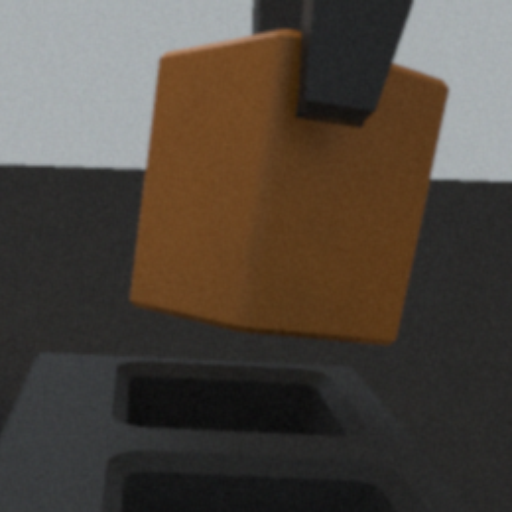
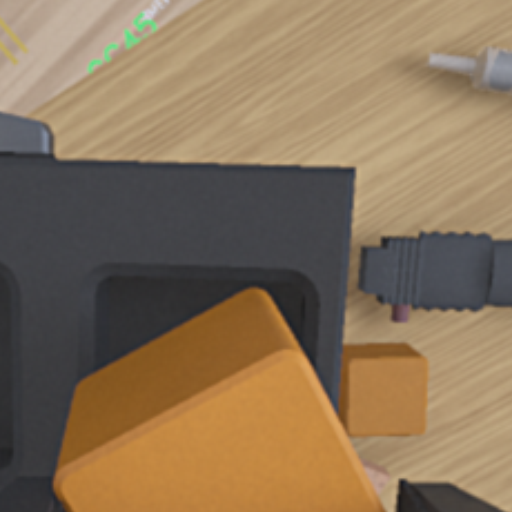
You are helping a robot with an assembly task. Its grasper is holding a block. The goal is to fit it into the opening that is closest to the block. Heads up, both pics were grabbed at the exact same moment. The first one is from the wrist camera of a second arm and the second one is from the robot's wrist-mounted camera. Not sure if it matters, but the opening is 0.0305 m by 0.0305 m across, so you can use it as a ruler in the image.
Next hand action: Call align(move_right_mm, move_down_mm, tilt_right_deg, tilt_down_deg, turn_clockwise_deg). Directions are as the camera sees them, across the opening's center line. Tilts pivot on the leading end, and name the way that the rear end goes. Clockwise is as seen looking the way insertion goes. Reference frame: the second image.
align(-3.5, -3.6, -7, -5, 30)

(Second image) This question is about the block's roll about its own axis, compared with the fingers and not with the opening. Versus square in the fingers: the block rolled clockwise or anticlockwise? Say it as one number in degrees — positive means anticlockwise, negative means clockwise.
+30
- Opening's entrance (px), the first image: (231,394)
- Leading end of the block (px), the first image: (258,325)
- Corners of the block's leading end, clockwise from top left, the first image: (130,305), (272,319), (393,345), (240,332)
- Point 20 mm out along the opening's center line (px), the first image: (244,253)
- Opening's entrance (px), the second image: (195,385)
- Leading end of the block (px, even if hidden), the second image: (214,425)
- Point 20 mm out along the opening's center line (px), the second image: (183,416)
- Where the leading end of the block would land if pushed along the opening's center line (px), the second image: (218,410)
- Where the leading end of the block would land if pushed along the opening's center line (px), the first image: (252,388)
